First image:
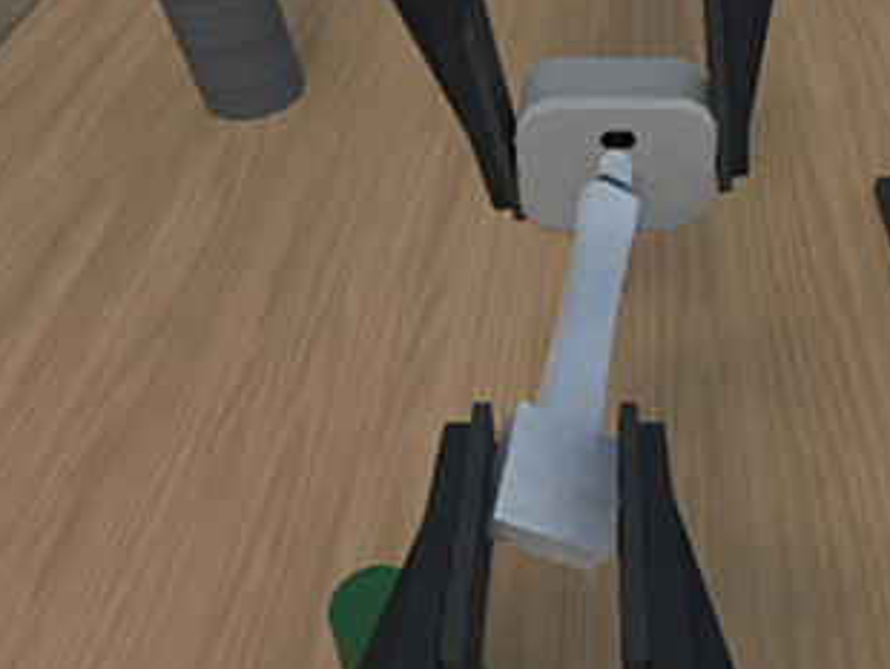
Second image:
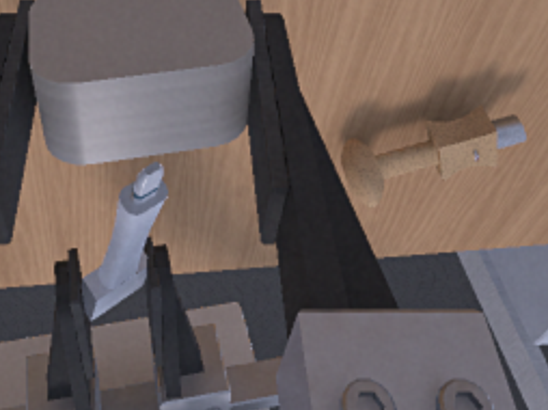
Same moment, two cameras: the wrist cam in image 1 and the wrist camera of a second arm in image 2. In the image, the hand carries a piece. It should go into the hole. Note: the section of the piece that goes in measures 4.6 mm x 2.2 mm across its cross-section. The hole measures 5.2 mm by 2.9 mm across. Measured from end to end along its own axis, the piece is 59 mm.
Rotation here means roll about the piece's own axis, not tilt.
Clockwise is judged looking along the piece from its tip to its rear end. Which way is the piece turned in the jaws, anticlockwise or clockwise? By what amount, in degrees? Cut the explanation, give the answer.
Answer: anticlockwise, 26°

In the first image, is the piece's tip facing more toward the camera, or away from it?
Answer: away

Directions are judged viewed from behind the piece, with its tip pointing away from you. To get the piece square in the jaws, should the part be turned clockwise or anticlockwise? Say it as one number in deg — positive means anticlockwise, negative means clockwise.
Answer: 26

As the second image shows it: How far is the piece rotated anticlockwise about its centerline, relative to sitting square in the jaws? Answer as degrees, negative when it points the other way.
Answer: 26

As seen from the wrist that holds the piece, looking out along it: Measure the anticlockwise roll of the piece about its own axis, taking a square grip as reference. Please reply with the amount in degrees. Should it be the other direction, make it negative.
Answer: -26
